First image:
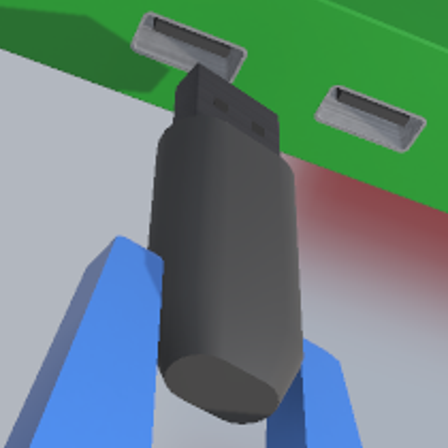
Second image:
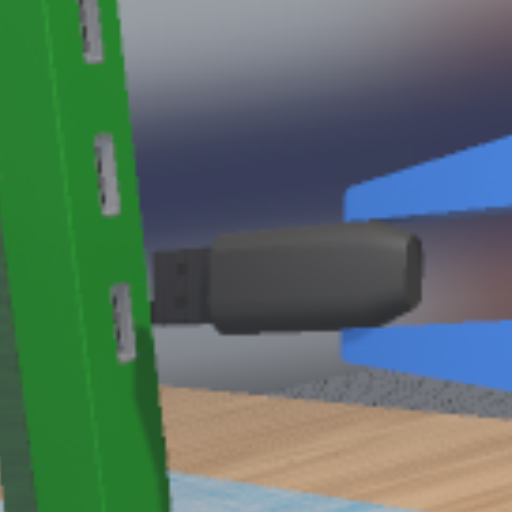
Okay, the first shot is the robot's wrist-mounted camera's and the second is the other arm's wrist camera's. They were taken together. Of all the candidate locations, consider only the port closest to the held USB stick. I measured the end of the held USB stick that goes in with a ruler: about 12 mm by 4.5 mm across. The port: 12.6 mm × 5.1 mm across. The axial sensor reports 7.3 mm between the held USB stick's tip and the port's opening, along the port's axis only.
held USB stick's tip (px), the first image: x=227, y=101
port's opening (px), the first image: x=188, y=49
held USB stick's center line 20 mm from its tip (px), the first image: x=225, y=211
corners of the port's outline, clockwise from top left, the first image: x=147, y=13, x=245, y=51, x=228, y=84, x=132, y=48
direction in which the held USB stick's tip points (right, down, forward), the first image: [0.05, -0.70, 0.71]
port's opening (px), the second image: x=123, y=323
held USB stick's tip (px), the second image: x=158, y=289
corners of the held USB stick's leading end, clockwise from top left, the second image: x=151, y=251, x=165, y=254, x=164, y=326, x=150, y=324
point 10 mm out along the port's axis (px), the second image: x=174, y=320
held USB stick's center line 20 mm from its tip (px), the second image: x=266, y=281
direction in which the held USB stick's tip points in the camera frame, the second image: [-0.79, -0.04, 0.61]
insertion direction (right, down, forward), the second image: [-0.79, -0.04, 0.61]
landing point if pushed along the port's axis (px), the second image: x=120, y=291
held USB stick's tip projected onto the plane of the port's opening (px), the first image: x=228, y=66
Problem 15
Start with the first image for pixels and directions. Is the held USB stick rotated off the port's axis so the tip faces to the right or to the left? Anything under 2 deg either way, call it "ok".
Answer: ok
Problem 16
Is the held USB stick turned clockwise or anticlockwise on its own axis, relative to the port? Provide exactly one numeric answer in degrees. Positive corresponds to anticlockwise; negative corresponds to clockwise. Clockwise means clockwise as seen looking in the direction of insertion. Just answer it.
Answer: -14
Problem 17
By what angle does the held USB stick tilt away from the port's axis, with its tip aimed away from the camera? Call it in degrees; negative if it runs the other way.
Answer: 0
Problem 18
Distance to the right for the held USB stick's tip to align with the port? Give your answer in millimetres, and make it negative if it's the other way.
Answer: -4.8
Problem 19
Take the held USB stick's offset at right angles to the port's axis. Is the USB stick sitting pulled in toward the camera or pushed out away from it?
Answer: Pushed out away from the camera, 2.1 mm.
